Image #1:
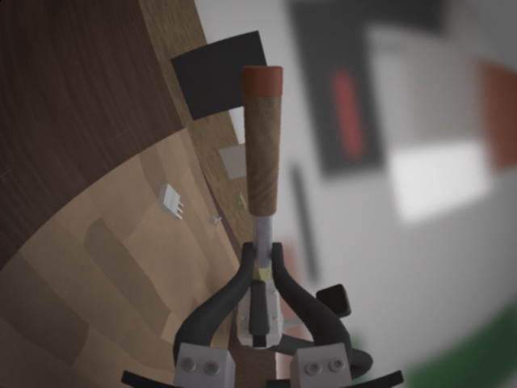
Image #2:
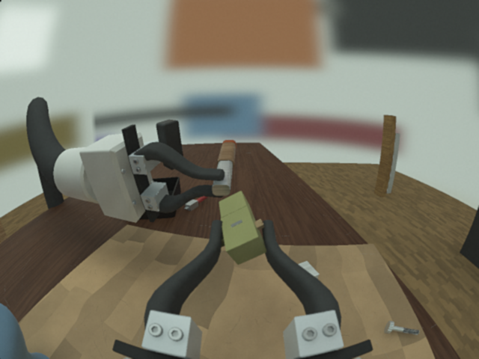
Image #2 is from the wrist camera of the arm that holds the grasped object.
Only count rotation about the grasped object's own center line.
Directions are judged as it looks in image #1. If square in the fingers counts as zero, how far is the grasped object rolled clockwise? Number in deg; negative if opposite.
25
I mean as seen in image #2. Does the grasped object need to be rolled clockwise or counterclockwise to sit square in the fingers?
Clockwise
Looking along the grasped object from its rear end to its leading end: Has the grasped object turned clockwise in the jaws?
No
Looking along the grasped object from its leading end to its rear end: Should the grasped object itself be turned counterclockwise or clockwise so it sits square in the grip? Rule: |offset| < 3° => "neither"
Counterclockwise
